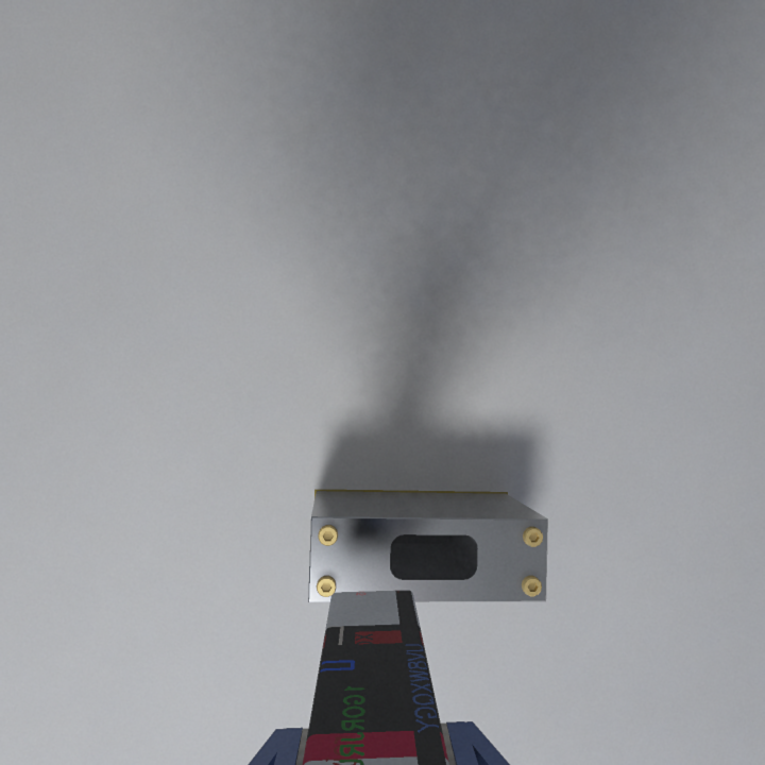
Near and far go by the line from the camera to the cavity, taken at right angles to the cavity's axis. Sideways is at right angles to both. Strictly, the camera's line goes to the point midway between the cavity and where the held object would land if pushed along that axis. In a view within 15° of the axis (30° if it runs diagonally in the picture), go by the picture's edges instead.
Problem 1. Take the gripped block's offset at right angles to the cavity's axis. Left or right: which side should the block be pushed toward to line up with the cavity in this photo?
right

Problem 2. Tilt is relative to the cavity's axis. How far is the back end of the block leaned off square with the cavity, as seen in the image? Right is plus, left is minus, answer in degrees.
-4°

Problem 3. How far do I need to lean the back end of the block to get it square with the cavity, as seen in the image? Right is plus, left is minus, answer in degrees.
4°

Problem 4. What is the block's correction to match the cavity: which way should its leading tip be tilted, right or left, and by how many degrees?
Left, 4 degrees

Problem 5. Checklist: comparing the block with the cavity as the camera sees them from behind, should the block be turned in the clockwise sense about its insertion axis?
Yes

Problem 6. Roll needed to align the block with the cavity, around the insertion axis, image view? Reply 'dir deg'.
cw 3
